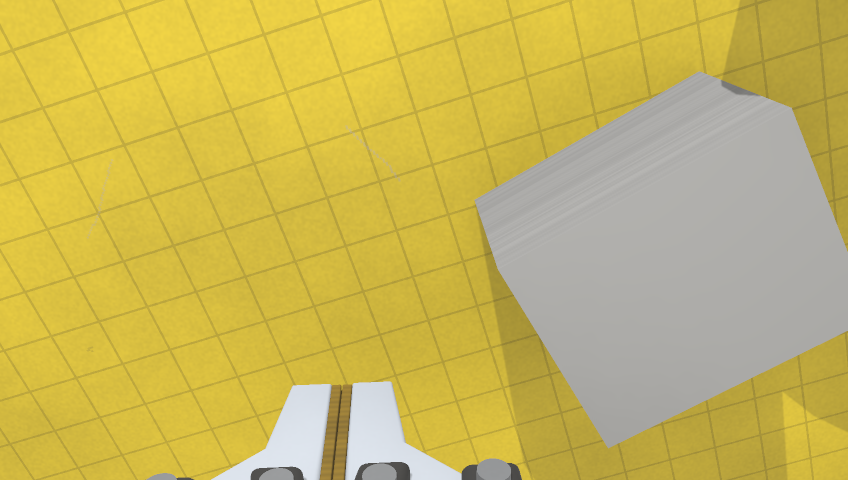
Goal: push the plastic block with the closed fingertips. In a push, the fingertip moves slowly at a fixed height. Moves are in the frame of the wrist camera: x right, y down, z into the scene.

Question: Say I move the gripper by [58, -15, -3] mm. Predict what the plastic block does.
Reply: It slides, and turns counterclockwise by about 55° (seen from above).

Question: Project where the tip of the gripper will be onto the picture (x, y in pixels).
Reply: [687, 344]

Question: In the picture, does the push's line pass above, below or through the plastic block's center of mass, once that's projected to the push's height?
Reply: Below it

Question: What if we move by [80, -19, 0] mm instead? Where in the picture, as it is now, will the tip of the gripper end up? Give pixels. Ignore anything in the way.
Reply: [809, 313]

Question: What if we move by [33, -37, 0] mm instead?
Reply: [539, 209]

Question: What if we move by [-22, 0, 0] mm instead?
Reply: [219, 426]
